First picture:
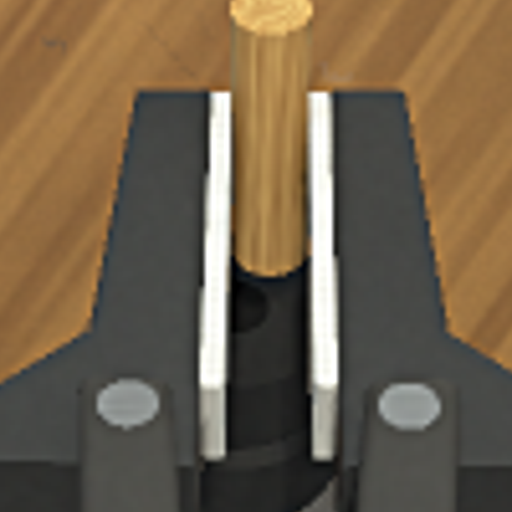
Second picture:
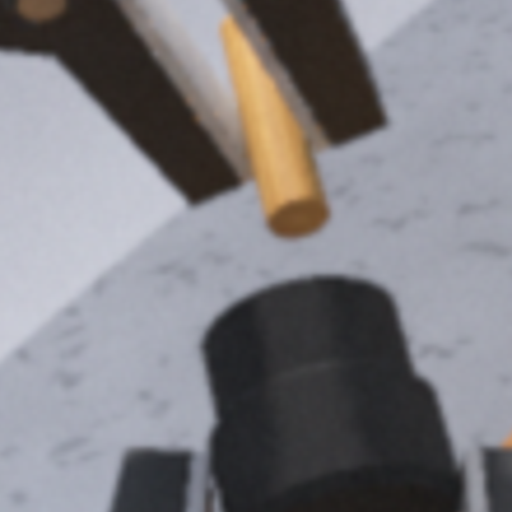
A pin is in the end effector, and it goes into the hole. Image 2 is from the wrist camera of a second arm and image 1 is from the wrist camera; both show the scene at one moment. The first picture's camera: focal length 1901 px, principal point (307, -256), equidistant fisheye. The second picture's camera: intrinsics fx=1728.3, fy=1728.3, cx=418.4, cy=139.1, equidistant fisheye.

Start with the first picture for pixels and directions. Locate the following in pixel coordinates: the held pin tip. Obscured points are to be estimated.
(269, 250)
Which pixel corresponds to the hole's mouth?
(232, 306)
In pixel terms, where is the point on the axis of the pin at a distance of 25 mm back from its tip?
(270, 46)
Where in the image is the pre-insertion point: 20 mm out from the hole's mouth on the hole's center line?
(234, 166)
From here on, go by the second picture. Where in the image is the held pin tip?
(298, 219)
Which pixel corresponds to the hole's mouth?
(299, 332)
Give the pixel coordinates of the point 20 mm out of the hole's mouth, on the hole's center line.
(263, 182)
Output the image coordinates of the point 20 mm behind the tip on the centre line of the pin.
(263, 83)
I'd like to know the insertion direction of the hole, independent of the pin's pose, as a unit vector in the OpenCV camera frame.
[0.24, 0.78, -0.58]
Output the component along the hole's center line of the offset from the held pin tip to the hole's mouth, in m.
0.012 m
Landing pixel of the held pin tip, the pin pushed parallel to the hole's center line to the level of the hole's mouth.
(321, 308)
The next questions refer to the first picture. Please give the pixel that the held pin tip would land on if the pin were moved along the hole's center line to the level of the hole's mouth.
(267, 328)
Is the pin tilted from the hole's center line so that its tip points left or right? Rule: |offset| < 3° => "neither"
neither
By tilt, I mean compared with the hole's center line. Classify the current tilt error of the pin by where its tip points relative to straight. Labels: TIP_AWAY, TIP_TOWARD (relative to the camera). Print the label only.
TIP_TOWARD
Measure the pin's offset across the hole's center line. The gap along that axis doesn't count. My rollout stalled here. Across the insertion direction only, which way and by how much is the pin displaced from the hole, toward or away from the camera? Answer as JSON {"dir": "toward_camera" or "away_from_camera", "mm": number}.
{"dir": "toward_camera", "mm": 3}
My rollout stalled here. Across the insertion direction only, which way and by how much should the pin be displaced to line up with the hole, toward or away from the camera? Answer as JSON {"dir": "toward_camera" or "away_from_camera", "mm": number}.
{"dir": "away_from_camera", "mm": 3}
